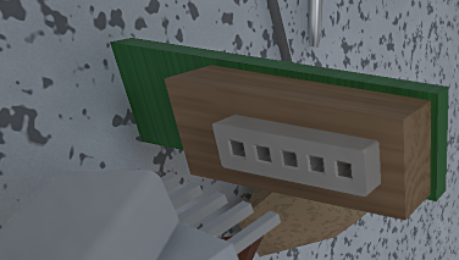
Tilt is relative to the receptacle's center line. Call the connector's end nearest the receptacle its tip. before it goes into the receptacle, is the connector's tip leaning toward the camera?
yes
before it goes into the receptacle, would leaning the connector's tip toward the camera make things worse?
yes
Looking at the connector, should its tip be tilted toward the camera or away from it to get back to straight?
away
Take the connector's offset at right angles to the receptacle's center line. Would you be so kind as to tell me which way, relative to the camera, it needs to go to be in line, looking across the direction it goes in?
Toward the camera
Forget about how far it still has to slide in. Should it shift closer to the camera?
Yes
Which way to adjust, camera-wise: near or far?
Near.
